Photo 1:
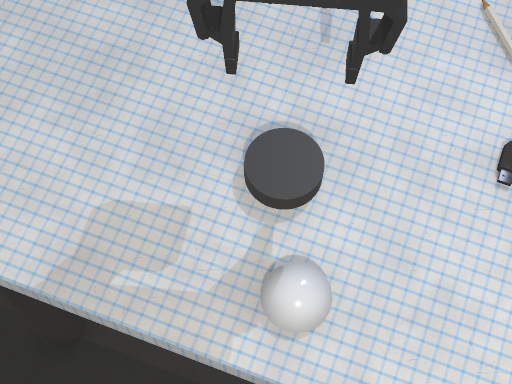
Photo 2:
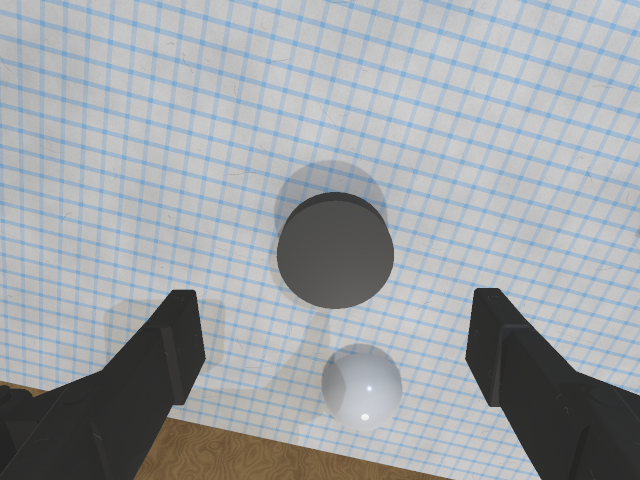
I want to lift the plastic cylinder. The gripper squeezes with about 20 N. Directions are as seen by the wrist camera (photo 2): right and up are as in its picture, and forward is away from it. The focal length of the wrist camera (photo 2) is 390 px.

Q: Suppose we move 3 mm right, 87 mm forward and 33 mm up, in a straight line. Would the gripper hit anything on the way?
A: No.
